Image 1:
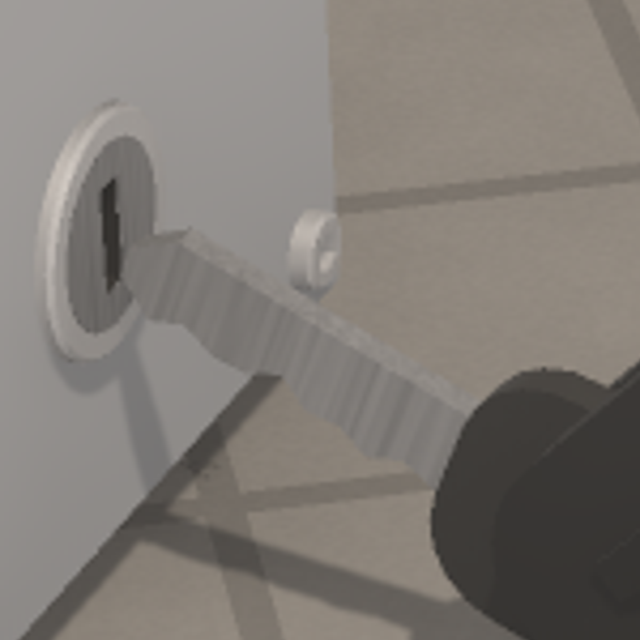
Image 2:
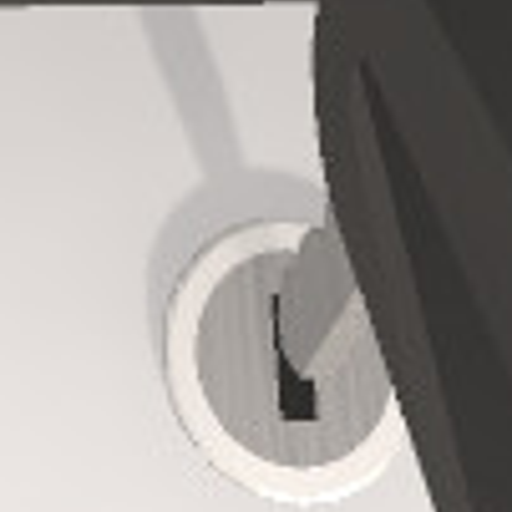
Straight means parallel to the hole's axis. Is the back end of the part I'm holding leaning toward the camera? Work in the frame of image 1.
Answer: No.

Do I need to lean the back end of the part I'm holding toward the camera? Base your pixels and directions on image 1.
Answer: Yes.

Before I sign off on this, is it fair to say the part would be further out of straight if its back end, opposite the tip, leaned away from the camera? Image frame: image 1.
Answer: Yes

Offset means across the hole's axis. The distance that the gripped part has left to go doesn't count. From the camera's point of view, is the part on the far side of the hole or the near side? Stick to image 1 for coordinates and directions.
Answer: The far side

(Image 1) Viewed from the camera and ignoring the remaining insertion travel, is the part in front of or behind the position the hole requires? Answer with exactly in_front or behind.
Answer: behind

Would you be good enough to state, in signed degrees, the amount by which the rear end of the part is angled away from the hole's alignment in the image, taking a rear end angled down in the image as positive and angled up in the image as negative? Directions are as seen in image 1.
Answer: +20°

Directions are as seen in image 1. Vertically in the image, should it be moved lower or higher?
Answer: Higher

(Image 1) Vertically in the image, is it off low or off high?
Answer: Low

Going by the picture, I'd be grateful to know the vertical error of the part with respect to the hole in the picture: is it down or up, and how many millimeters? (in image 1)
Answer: Down, 1.1 mm
